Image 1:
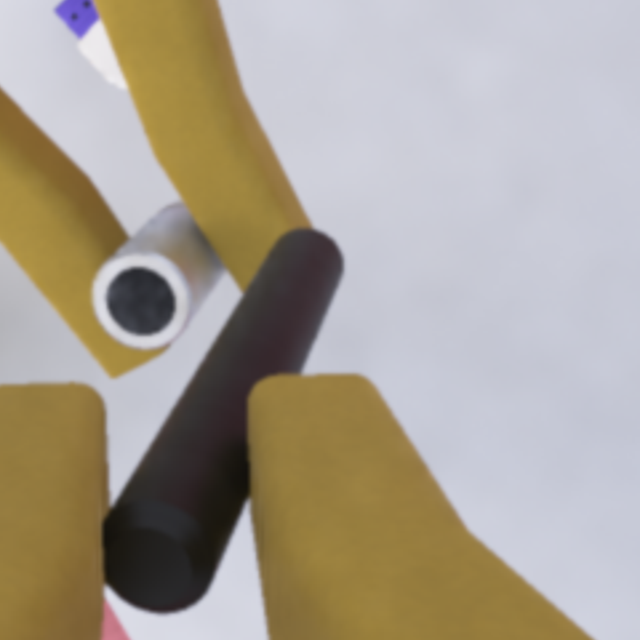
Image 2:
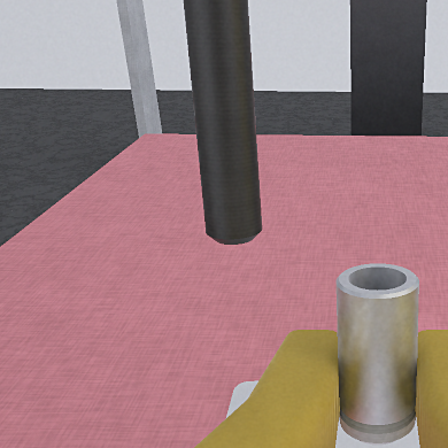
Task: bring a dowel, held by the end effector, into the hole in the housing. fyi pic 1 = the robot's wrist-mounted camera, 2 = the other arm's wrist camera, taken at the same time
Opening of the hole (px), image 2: [377, 278]
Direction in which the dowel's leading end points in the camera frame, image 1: [0.25, -0.26, 0.93]
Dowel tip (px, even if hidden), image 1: [308, 260]
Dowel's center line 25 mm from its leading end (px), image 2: [219, 45]
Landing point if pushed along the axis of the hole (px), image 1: [314, 248]
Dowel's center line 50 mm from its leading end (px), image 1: [193, 481]
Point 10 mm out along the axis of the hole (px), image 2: [377, 206]
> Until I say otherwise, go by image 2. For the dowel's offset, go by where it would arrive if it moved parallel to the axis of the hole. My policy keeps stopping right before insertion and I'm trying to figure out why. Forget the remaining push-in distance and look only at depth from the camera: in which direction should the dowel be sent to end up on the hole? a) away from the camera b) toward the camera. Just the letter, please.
b
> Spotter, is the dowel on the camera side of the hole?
No
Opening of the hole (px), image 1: [140, 301]
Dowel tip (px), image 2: [235, 238]
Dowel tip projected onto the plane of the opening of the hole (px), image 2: [237, 267]
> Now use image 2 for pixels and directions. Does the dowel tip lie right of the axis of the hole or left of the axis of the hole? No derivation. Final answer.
Left
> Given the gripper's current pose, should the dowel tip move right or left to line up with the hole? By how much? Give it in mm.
Right, 18.9 mm
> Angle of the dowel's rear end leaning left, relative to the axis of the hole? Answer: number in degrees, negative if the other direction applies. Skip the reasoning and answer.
0
